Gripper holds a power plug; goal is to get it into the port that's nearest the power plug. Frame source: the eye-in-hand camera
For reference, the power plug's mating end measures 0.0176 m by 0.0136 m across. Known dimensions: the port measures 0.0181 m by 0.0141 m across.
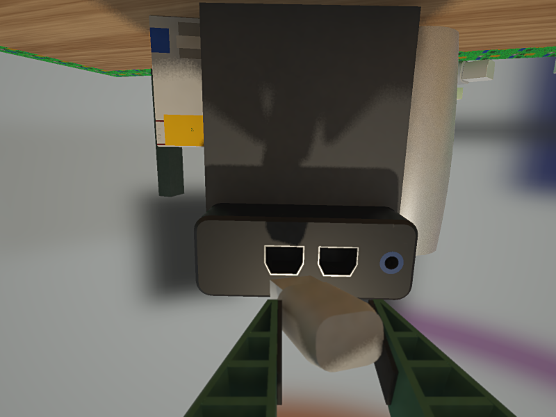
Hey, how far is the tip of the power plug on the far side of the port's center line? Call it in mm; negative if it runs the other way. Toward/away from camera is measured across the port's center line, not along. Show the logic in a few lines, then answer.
Leading end at (290, 293), port at (284, 260)
Gap along the axis ≈ 26.2 mm
Pushed straight in, it lands at (289, 268)
Its miss has a component of 8.2 px away from the camera
Scale that way ≈ 1.94 px/mm
Offset = 8.2 / 1.94 = 4.2 mm
Final answer: 4.2
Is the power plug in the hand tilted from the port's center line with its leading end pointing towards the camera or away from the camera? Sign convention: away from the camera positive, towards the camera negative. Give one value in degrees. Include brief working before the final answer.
Leading end at (290, 293)
30 mm back along its center line: (321, 318)
If it were straight, that would be at (292, 338)
The difference has a component of 16.1 px towards the camera
At about 2.8 px/mm, that's 16.1 / 2.8 = 5.8 mm
Its back end leans asin(5.8 / 30) = 11° that way, so its leading end points away from the camera
Final answer: 11
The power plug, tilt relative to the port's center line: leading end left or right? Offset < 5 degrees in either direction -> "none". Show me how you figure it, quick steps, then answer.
Leading end at (290, 293)
30 mm back along its center line: (321, 318)
If it were straight, that would be at (292, 338)
The difference has a component of 29.6 px right
At about 3.13 px/mm, that's 29.6 / 3.13 = 9.5 mm
Its back end leans asin(9.5 / 30) = 18° that way, so its leading end points left
Final answer: Left
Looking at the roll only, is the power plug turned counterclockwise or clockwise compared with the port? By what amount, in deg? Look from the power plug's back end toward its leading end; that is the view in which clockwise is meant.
1 degree counterclockwise
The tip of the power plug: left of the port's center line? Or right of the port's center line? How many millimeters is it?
2.8 mm right
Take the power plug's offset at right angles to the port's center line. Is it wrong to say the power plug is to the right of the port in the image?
No
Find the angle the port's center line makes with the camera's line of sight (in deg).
21
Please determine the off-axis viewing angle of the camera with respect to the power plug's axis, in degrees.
24
